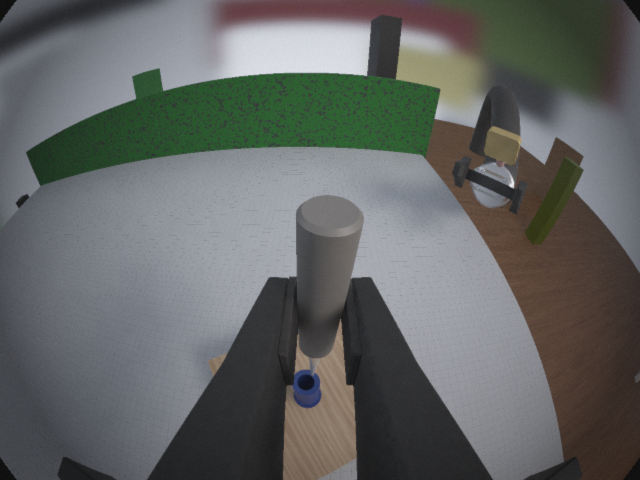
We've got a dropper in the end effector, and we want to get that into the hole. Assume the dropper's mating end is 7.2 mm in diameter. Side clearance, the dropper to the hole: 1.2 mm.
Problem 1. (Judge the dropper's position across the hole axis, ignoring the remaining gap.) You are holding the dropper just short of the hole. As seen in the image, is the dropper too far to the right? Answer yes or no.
Yes
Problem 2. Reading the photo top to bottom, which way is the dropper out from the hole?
Toward the top
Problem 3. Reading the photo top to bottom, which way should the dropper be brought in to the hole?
Toward the bottom
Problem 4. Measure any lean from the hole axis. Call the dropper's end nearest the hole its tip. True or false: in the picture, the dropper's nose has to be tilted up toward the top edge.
True
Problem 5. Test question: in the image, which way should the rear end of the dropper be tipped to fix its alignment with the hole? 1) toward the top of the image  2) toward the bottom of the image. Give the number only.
2
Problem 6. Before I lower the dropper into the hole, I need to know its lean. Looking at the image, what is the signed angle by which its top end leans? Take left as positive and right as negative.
-1.8°
